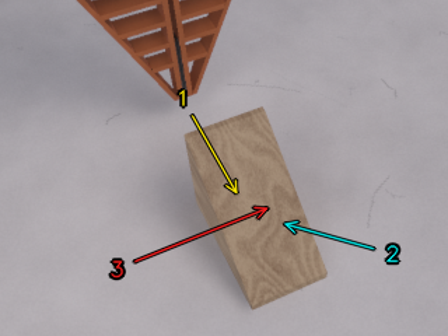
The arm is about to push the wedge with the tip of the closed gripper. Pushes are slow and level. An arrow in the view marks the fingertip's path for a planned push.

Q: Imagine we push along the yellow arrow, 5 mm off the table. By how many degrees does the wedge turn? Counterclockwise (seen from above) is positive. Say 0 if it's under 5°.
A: 0
